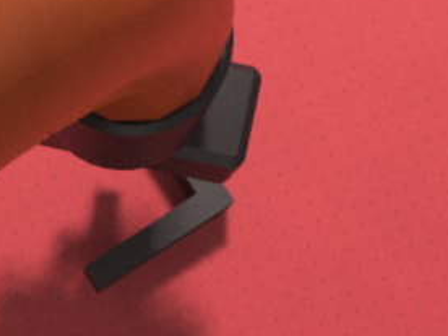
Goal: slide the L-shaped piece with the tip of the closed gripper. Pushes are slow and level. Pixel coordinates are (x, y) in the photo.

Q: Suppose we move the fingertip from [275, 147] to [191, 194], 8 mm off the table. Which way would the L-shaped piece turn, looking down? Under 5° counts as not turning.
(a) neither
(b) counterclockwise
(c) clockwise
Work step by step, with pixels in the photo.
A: In the photo, it goes mostly left.
The center of mass is at [165, 207].
The push's line passes through the center of mass.
Pushing left, through the center of mass, slides it with almost no turn.
Answer: a
